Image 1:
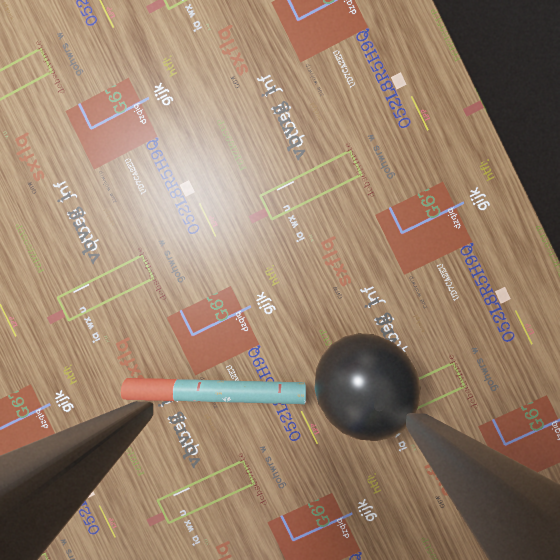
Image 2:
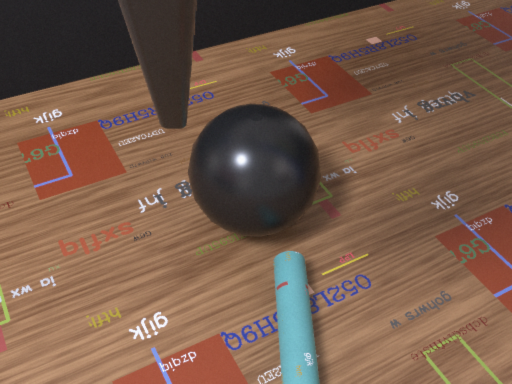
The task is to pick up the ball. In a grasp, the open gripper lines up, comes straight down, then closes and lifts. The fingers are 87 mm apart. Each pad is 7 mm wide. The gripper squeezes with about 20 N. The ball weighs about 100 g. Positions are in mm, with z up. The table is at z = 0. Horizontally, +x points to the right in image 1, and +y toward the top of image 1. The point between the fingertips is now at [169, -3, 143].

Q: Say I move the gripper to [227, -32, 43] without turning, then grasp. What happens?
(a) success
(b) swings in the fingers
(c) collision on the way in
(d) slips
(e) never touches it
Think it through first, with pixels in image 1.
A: Open fingertips: [307, 389] and [441, 395]
Their height above the table: 43 mm
Way in: clear.
The fingers overlap it by 25 mm from their tips.
Width at the pads: 65 mm
Once gripped, the pads press on it about 10° from head-on.
Weight: about 100 g
Center of mass: [365, 384], 2 mm horizontally from the middle of where it's gripped
The pads can hold that.
Answer: a

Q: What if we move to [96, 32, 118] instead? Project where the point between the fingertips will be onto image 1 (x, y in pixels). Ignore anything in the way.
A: [108, 305]

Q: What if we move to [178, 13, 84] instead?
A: [299, 335]
